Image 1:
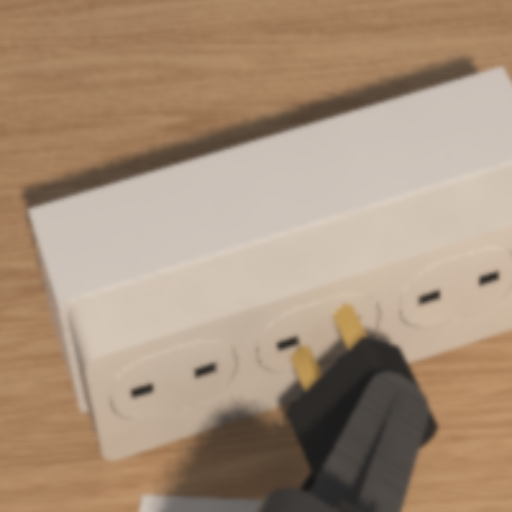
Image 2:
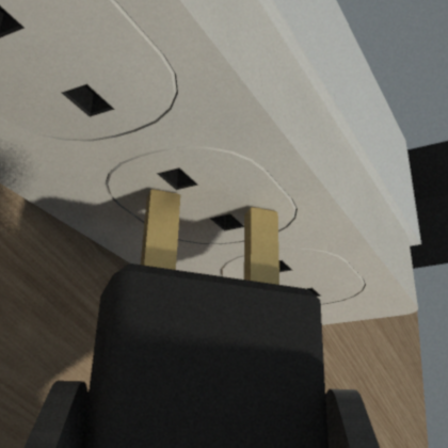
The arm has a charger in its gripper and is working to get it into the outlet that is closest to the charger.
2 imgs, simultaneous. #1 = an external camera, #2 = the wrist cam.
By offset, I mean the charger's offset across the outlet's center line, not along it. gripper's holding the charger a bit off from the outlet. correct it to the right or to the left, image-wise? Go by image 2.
to the left

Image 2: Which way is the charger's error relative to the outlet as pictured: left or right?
Right

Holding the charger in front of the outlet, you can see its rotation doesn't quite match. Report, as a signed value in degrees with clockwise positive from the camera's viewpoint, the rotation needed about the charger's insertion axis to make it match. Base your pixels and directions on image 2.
+43.3 degrees

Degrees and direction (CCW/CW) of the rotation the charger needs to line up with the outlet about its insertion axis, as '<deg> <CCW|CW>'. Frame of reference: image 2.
43.3 CW

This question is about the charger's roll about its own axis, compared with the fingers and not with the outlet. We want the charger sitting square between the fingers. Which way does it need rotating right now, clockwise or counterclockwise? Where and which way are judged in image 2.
It needs rotating counterclockwise, by 17.6°.

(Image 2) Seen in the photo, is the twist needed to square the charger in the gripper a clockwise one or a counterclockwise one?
It's a counterclockwise twist.
